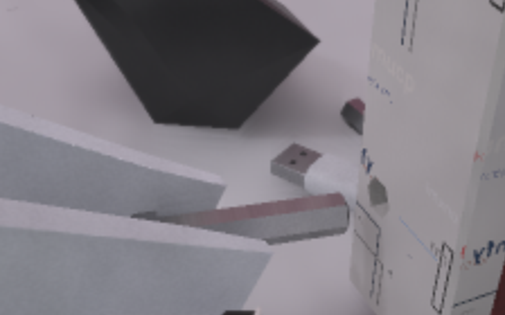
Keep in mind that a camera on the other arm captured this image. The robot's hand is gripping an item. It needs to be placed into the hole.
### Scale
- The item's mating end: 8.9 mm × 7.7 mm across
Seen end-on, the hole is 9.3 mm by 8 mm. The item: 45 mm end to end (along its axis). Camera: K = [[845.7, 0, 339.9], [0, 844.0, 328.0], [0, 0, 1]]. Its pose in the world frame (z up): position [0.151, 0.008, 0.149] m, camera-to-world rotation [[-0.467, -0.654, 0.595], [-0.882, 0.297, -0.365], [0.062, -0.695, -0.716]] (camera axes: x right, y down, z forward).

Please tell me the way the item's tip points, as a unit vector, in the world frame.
[-0.19, -0.98, 0.01]
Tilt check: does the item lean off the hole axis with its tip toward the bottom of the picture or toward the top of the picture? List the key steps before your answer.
Tip at (344, 212)
20 mm back along its center line: (251, 226)
If it were straight, that would be at (257, 237)
The difference has a component of 12.1 px toward the top of the picture
At about 4.94 px/mm, that's 12.1 / 4.94 = 2.4 mm
Its back end leans asin(2.4 / 20) = 7° that way, so its tip points toward the bottom of the picture
So: Down
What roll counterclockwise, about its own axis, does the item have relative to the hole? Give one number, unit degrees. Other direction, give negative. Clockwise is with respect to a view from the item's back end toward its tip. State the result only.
0
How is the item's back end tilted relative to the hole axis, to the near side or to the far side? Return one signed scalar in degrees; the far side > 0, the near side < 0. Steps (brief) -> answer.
If it were straight, the item would be seen about 66° from end-on
It's seen about 75° from end-on
Its back end leans 75 - 66 = 9° to the far side, so its tip points to the near side
So: 9
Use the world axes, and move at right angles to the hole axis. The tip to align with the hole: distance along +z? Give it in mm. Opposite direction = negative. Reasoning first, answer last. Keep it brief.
Move toward the bottom of the picture ≈ -1.2 mm, along [-0.67, 0.00, -0.74]
Move to the far side ≈ -5.1 mm, along [0.74, 0.00, -0.67]
z: -1.2 × -0.74 + -5.1 × -0.67 = 4.3 mm
So: 4.3
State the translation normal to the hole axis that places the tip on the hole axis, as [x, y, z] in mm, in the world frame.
[-3.0, 0.0, 4.3]
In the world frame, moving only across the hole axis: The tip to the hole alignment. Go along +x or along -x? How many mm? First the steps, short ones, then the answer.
Move toward the bottom of the picture ≈ -1.2 mm, along [-0.67, 0.00, -0.74]
Move to the far side ≈ -5.1 mm, along [0.74, 0.00, -0.67]
x: -1.2 × -0.67 + -5.1 × 0.74 = -3.0 mm
So: 3.0 mm -x
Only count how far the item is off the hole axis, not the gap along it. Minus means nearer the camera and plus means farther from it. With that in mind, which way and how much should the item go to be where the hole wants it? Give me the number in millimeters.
-5.1 mm
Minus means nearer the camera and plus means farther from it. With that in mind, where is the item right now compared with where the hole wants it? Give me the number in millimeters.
+5.1 mm
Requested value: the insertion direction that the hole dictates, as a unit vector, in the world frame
[0.00, -1.00, 0.00]
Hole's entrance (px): (378, 197)
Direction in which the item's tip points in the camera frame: [0.96, -0.17, 0.24]
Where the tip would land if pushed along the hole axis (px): (369, 205)
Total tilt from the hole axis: 11°
